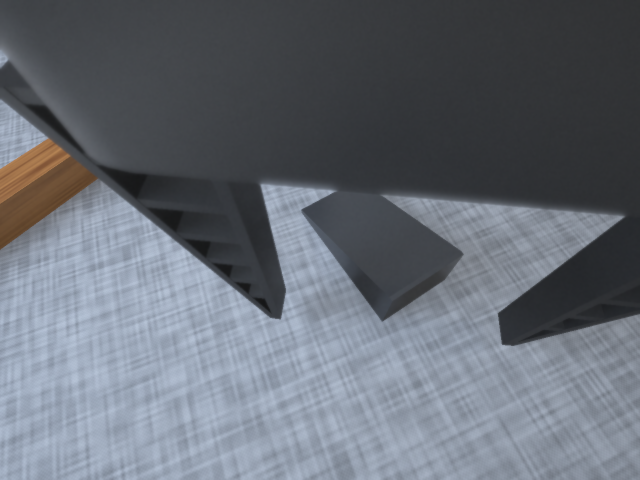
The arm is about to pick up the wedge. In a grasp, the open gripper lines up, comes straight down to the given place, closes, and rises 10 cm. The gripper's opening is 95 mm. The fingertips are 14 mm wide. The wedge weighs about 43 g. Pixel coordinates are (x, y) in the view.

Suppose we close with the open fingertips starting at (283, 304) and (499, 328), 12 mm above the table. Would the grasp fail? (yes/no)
yes
